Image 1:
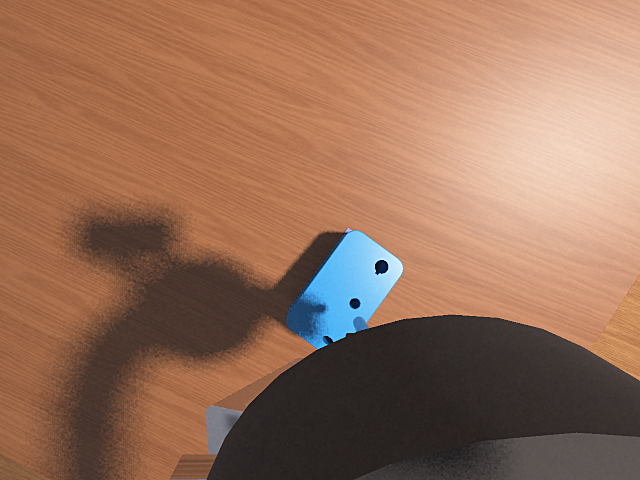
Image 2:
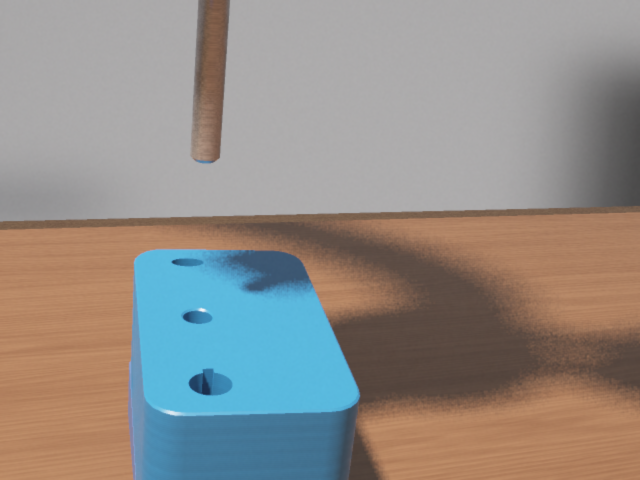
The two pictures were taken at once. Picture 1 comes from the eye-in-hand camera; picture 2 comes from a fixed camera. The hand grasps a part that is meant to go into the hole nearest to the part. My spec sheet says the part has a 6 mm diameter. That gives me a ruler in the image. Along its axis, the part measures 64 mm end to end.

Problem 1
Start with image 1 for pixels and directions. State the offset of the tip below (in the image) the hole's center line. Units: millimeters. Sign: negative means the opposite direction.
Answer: 2.5
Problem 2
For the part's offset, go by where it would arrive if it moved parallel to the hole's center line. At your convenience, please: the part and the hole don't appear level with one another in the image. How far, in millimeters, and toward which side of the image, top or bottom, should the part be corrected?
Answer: Toward the top, 2.5 mm
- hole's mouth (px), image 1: (354, 303)
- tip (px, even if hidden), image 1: (359, 322)
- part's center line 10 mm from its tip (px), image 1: (361, 327)
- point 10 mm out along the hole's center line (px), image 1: (356, 307)
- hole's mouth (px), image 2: (197, 315)
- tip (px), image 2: (204, 160)
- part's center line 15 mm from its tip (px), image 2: (209, 86)
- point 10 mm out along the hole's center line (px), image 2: (200, 273)
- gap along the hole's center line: 33.7 mm
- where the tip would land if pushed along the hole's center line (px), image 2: (195, 309)
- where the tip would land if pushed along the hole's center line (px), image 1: (352, 307)
